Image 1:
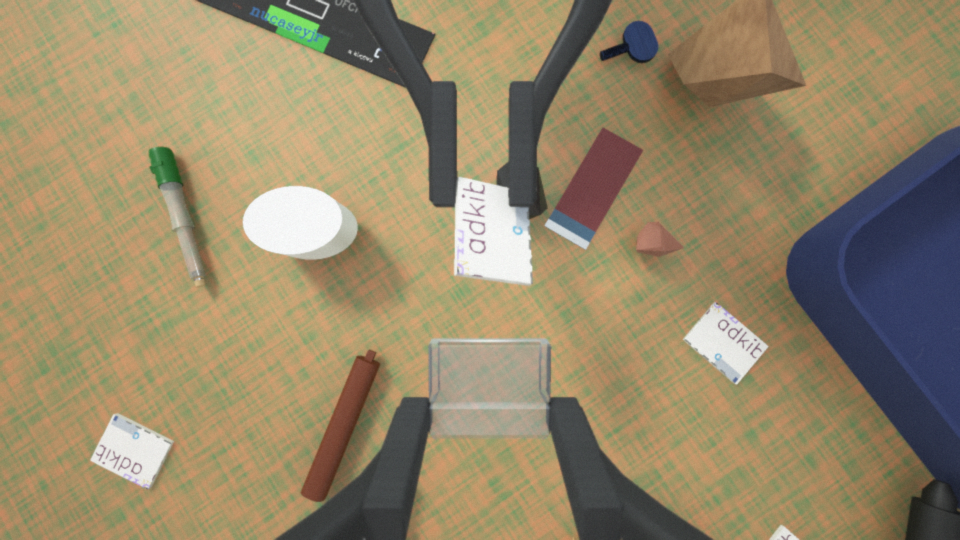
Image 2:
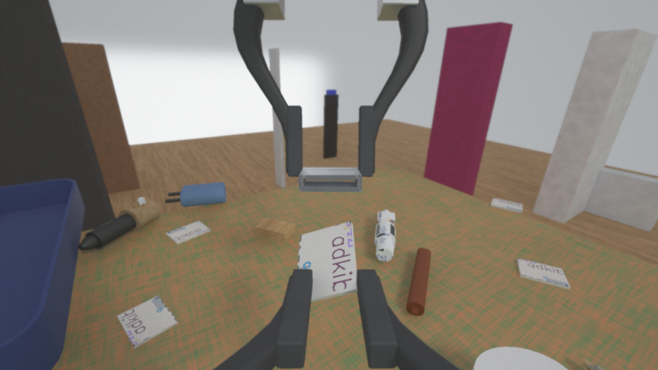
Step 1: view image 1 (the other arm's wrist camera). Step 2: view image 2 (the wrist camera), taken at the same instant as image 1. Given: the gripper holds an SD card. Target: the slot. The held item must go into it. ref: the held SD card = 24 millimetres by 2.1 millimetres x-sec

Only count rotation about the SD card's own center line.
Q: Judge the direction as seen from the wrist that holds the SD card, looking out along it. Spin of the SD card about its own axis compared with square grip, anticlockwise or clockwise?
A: Anticlockwise
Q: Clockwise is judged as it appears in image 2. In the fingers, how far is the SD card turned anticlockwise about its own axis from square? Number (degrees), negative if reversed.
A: 22
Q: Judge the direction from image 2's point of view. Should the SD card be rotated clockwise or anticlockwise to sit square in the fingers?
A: Clockwise
